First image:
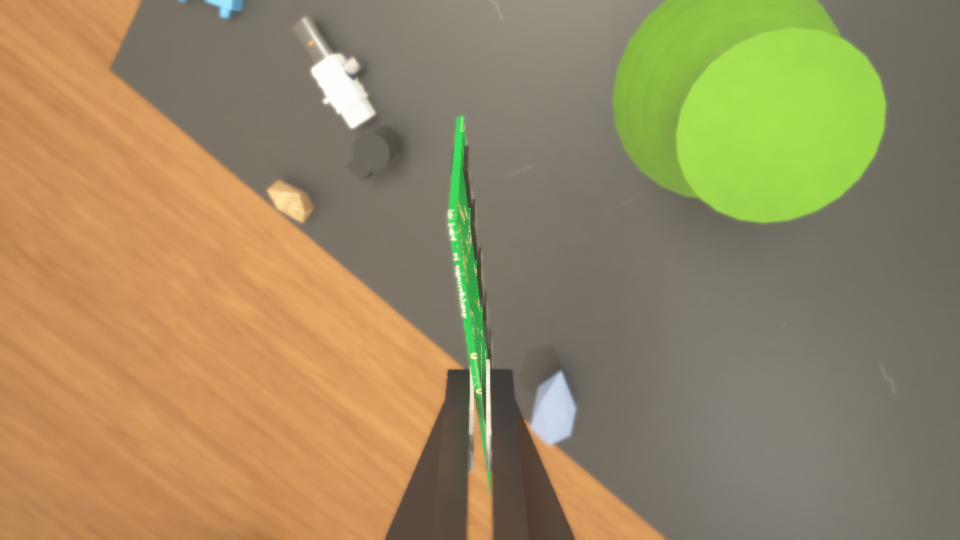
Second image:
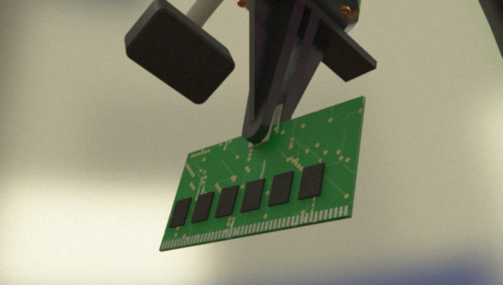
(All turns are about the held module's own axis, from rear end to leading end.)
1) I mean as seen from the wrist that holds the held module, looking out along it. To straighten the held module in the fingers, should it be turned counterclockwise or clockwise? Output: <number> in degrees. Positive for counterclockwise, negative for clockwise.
-6
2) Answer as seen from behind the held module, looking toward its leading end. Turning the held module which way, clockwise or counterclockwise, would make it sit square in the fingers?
clockwise
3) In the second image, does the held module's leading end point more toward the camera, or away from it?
toward
